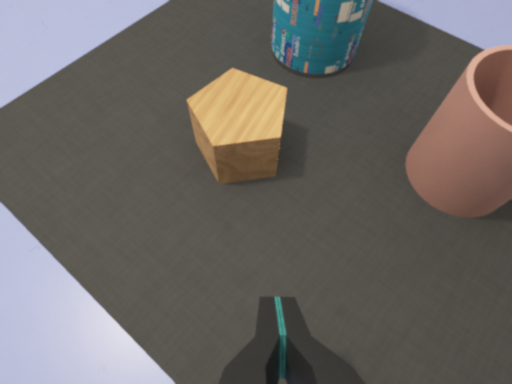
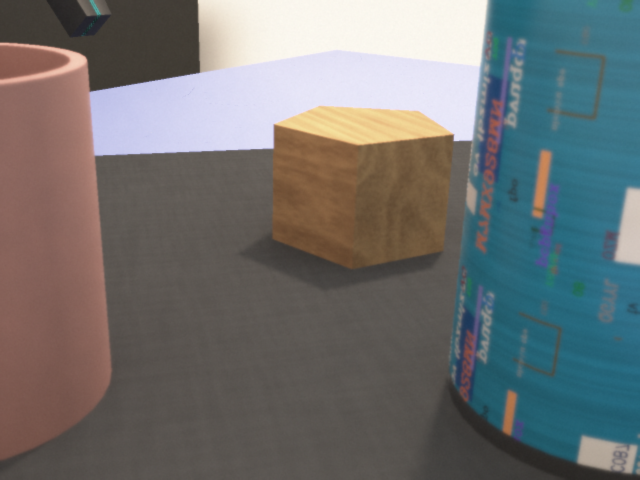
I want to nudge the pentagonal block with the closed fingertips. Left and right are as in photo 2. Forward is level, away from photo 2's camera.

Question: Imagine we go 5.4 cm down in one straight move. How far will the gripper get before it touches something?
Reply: All the way
